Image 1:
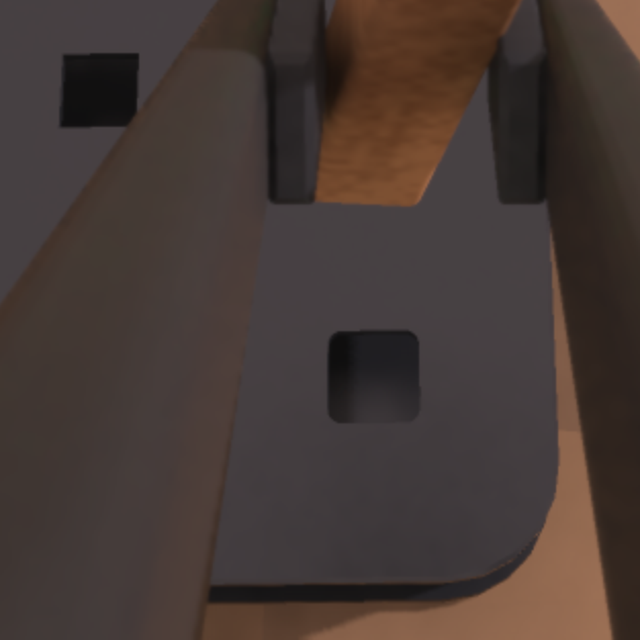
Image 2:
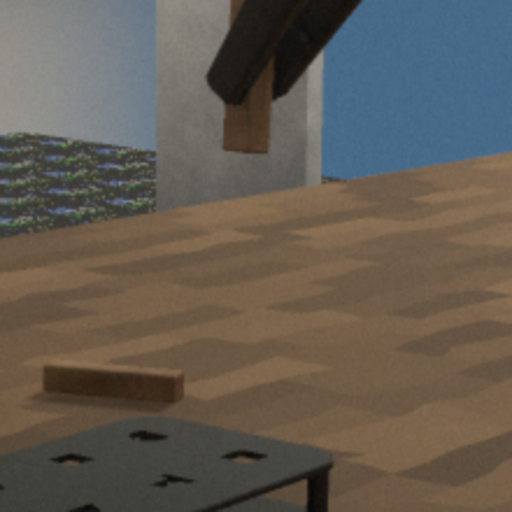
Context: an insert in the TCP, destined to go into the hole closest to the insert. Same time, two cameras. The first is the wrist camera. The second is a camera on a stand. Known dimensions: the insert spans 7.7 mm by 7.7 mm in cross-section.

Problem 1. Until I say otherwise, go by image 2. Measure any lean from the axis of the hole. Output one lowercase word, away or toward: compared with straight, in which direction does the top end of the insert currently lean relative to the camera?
away
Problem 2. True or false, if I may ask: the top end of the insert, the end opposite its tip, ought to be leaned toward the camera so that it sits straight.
True
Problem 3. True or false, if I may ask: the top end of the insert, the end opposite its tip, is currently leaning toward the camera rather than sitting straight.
False
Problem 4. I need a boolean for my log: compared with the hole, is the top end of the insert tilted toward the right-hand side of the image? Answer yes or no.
yes
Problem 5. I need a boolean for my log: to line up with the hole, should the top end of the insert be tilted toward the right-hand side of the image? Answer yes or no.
no
